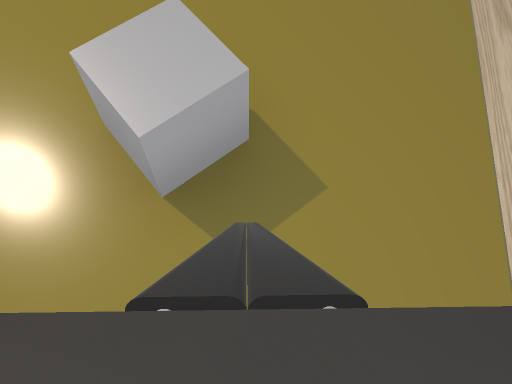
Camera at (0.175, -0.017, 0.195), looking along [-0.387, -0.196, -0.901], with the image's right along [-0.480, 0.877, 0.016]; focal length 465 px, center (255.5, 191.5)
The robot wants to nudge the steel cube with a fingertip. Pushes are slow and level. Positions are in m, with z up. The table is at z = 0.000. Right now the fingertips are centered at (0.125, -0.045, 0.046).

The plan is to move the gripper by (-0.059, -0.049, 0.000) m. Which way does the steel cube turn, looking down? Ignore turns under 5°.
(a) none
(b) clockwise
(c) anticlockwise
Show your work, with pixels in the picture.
The push goes from (246, 230) to (213, 59).
In the picture, it goes mostly up.
The center of mass is at (168, 100). Projected to the push's height, it's at (160, 69).
The push's line passes right of the center of mass.
Pushing up, right of the center of mass, turns it counterclockwise.
Answer: c

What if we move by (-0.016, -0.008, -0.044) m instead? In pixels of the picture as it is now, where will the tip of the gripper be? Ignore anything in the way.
(247, 228)

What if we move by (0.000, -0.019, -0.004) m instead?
(201, 210)

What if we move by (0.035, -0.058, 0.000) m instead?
(44, 236)

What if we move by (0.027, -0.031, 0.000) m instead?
(125, 255)

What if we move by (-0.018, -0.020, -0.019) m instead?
(224, 188)

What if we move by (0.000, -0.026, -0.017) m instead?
(188, 215)
